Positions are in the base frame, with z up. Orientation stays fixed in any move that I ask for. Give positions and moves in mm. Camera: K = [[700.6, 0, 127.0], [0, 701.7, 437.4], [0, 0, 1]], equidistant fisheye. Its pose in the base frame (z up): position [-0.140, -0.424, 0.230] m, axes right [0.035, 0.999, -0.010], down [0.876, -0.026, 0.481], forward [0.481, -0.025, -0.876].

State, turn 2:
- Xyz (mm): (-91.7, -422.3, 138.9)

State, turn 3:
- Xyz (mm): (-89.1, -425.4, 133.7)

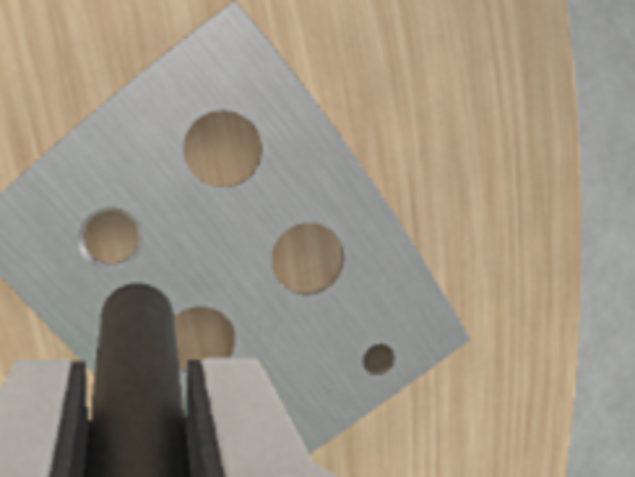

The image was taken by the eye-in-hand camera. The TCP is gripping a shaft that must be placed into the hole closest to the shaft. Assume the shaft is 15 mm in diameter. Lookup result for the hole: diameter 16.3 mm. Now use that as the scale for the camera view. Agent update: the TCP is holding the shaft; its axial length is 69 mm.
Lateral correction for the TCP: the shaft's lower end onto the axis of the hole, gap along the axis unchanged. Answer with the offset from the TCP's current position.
(-1.8, -7.5, 0.0)
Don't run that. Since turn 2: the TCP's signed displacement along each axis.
(2.6, -3.1, -5.2)
